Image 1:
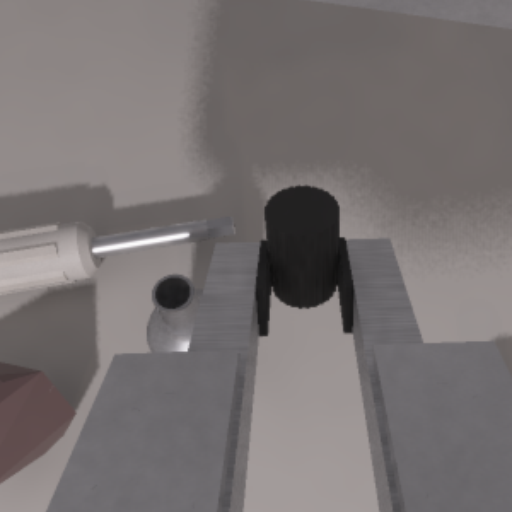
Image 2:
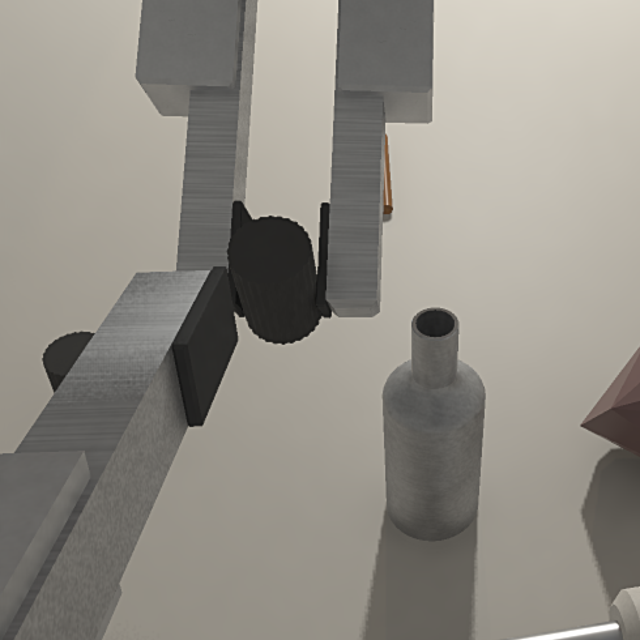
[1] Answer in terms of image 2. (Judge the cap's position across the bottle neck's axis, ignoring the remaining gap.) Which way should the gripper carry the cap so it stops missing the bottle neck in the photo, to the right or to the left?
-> It should carry it to the right.

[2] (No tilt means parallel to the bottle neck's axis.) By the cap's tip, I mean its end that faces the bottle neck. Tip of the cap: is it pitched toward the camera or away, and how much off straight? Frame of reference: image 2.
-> Away, 15°

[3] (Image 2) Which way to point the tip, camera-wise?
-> Toward the camera.

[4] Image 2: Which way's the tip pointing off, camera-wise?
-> Away from the camera.

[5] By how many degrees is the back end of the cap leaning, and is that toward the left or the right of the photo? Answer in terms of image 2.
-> 2°, toward the left.
